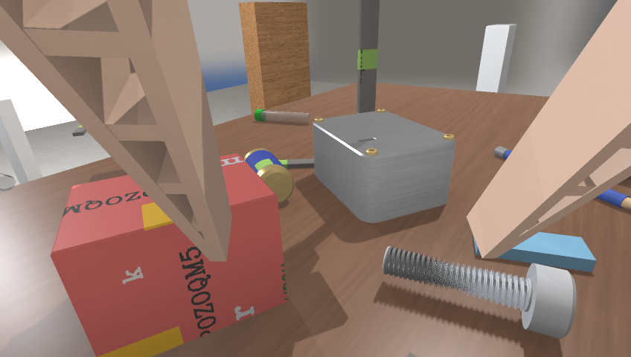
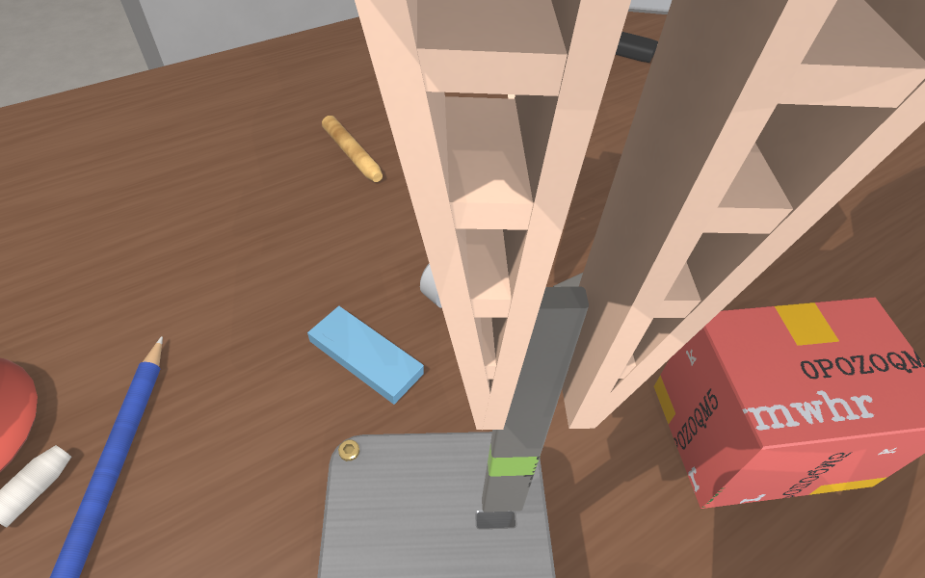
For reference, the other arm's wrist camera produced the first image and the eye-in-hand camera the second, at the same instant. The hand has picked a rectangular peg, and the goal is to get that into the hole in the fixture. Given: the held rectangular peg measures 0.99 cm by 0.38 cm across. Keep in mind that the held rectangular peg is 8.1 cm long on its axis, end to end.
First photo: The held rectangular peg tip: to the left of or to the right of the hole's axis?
Left

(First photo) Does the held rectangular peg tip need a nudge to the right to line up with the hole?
Yes

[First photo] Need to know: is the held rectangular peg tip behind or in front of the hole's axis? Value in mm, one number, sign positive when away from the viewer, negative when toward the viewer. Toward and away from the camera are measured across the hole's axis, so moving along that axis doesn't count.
1

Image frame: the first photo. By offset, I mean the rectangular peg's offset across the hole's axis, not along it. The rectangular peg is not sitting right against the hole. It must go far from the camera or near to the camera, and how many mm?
Near to the camera, by 1 mm.

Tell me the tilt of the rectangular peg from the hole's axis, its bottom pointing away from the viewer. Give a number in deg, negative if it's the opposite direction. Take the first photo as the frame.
0
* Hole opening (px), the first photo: x=366, y=139
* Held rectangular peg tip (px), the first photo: x=365, y=111
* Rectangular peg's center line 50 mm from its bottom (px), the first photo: x=368, y=10
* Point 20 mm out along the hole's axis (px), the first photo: x=367, y=104
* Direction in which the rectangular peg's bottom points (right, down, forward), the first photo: [0.03, 0.91, 0.42]
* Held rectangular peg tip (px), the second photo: x=502, y=503
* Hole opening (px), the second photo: x=496, y=519
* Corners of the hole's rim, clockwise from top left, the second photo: x=476, y=511, x=514, y=510, x=516, y=526, x=477, y=528
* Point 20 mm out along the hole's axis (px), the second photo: x=502, y=492
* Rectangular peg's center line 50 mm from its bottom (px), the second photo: x=525, y=406
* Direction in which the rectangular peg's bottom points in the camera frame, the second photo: [-0.03, 0.63, 0.78]
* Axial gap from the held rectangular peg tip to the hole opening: 16 mm
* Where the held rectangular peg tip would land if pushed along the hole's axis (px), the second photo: x=496, y=524
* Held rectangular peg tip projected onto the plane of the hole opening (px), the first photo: x=365, y=138
